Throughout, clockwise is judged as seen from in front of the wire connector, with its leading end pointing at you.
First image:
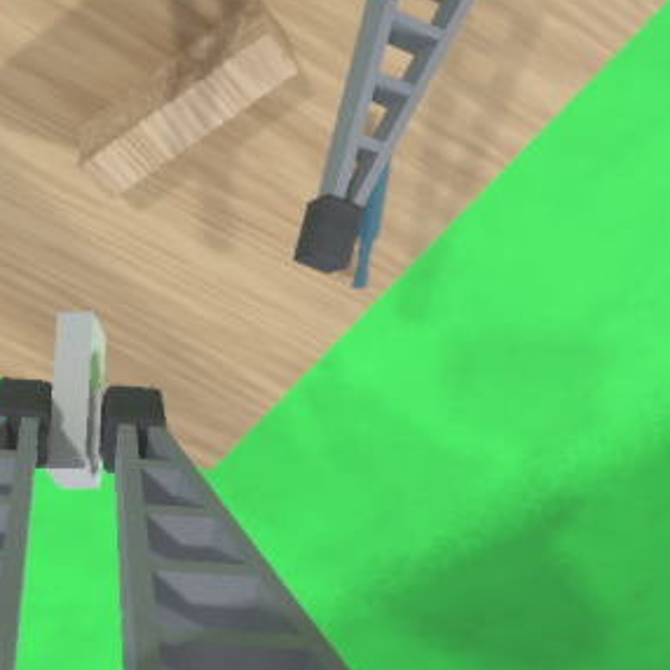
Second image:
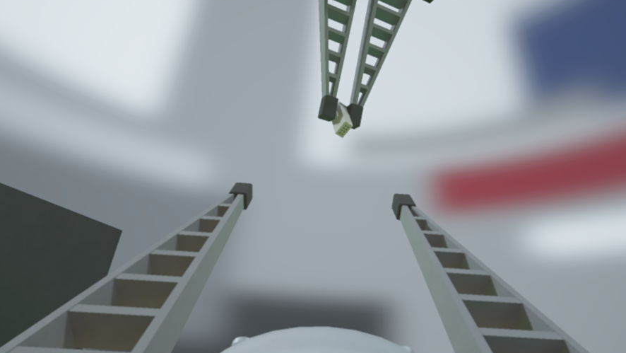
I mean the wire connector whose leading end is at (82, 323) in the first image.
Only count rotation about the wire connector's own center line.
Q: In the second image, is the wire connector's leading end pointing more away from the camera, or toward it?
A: Toward

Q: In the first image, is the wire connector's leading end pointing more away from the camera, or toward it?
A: Away

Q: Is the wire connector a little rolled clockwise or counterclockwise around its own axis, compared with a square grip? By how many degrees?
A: Clockwise, 15 deg

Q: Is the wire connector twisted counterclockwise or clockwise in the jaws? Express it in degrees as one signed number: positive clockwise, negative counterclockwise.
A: 15
